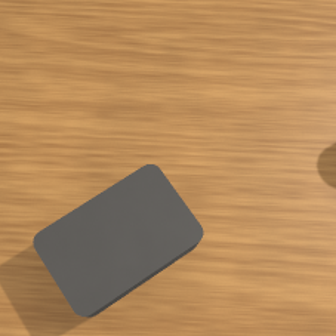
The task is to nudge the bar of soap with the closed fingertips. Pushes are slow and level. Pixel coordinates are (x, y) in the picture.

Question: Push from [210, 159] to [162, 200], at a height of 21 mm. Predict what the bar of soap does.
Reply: It slides along with almost no turn.
